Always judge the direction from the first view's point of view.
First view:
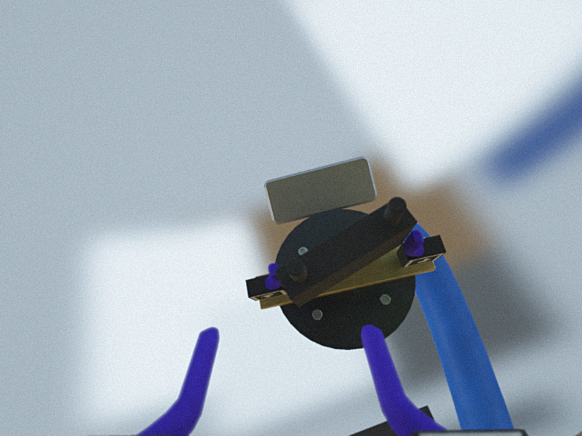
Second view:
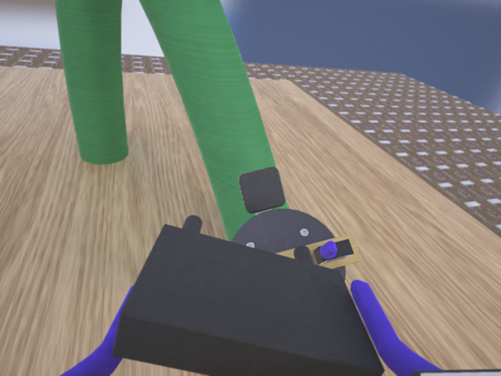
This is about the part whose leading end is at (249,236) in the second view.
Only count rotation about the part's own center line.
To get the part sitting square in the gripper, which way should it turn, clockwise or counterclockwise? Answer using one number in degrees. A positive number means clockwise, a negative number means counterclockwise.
18
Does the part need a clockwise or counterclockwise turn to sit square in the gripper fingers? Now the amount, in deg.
18 degrees clockwise
